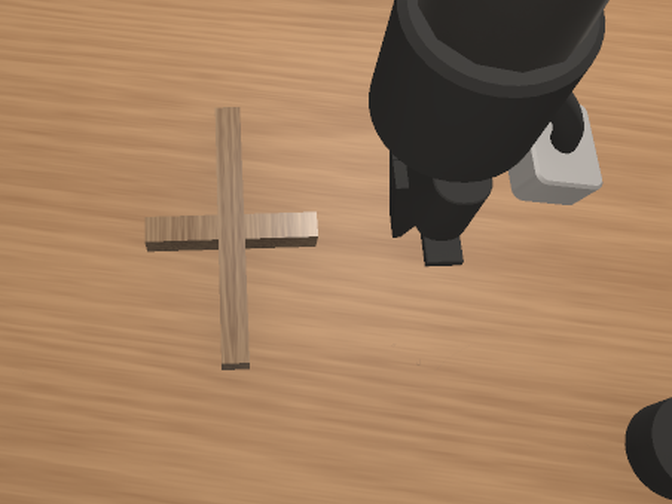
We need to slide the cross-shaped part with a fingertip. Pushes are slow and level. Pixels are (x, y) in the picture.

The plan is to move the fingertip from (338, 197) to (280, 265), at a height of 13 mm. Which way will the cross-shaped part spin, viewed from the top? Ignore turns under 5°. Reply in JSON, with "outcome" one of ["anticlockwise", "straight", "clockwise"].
{"outcome": "clockwise"}
